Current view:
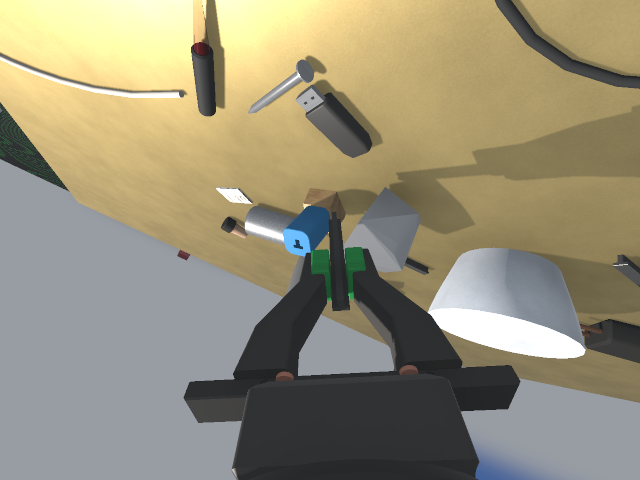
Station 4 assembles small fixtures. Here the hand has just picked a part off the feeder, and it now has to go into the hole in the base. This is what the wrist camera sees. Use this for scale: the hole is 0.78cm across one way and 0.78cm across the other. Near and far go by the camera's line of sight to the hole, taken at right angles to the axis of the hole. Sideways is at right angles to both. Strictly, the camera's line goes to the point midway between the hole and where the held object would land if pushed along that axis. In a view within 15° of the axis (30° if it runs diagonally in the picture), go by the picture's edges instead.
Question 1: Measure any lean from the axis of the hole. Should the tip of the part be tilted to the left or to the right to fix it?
The tip should be tilted to the right.

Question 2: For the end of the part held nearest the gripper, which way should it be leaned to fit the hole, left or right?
left

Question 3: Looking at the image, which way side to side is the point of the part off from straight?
Left

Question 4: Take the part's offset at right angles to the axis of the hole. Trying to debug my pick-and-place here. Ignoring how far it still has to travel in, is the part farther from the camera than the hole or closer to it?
Closer

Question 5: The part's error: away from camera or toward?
Toward the camera.

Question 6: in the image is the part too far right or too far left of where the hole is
too far right

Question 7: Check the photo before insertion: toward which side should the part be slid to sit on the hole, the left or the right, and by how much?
The left, 6.8 mm

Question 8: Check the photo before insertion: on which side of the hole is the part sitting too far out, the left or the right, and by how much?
The right, 6.8 mm

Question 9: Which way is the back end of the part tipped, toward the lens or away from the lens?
Toward the lens

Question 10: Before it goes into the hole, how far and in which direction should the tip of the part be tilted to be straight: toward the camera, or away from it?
18° toward the camera

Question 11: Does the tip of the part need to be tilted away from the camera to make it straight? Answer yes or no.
no
